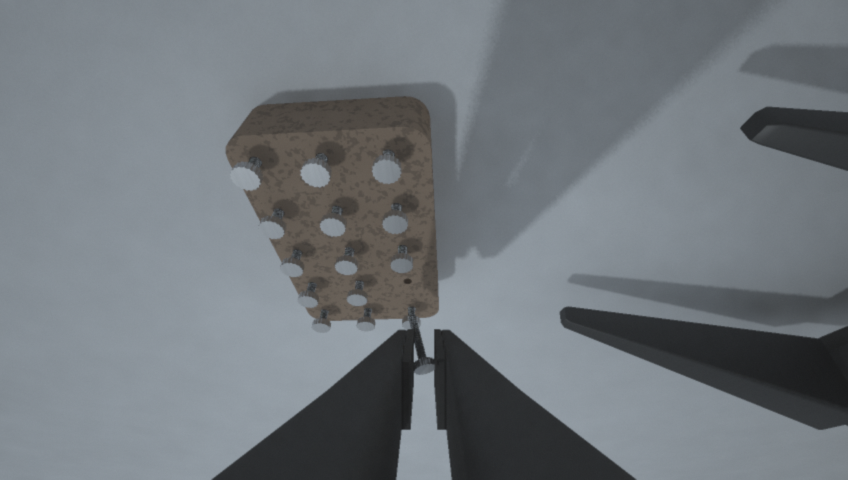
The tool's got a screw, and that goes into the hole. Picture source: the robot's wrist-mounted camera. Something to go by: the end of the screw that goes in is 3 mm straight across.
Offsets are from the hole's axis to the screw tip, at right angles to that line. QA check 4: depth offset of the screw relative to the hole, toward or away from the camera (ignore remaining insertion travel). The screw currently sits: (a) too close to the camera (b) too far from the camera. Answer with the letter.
b
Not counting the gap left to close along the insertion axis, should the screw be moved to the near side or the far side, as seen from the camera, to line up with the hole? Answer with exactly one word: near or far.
near
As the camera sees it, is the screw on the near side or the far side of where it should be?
the far side
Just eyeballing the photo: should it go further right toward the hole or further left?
It should go further left.
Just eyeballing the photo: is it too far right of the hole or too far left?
It's too far right.
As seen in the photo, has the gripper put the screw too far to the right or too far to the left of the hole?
It has put it too far to the right.
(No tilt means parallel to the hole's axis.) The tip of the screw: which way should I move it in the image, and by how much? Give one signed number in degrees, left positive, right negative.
-13°
